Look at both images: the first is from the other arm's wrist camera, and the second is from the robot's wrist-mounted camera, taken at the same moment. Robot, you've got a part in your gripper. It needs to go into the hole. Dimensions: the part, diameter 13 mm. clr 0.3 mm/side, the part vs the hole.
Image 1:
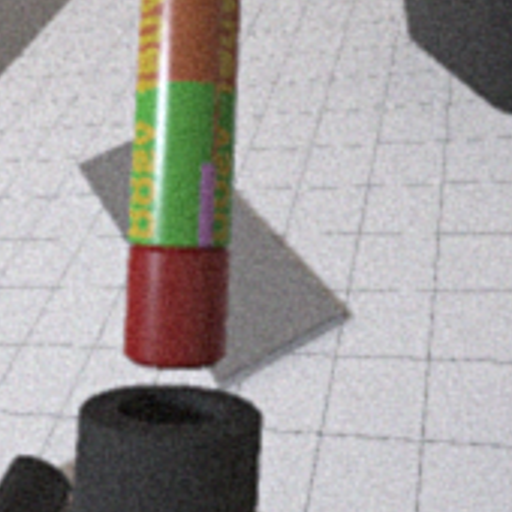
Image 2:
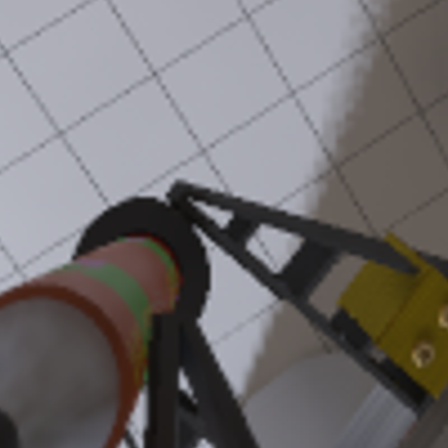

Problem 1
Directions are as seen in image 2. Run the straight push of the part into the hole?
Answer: Not yet. Tilt the part's back end 2.4 deg right, pivoting on its leading end. Then push it straight in.
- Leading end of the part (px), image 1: (174,361)
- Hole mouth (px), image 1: (171,407)
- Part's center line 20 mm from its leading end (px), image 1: (181,201)
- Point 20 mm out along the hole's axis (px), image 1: (181,247)
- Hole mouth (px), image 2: (140,276)
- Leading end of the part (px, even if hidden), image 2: (139,279)
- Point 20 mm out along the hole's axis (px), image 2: (138,286)
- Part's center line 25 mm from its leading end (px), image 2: (129,290)
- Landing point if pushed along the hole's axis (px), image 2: (140,276)
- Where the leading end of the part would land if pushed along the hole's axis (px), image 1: (171,407)
